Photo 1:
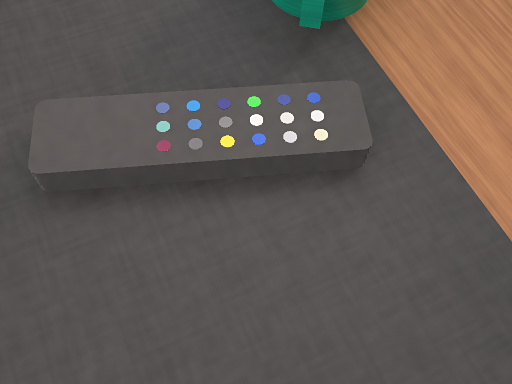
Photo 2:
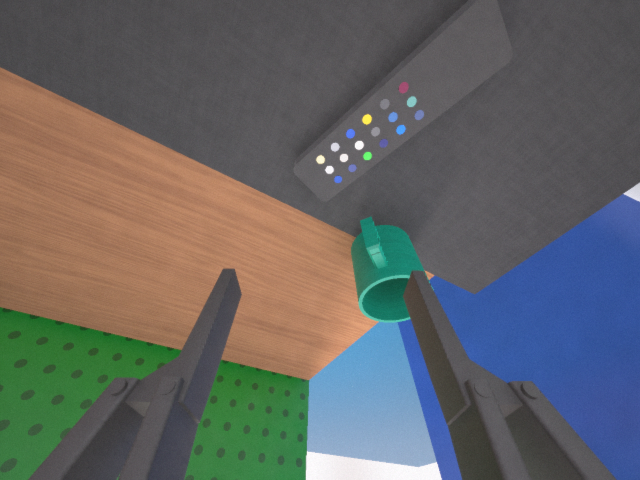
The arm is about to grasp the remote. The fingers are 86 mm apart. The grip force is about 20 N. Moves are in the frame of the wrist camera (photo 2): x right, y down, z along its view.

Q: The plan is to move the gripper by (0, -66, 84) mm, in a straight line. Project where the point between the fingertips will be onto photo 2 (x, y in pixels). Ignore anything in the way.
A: (322, 188)

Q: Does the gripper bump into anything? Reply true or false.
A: false
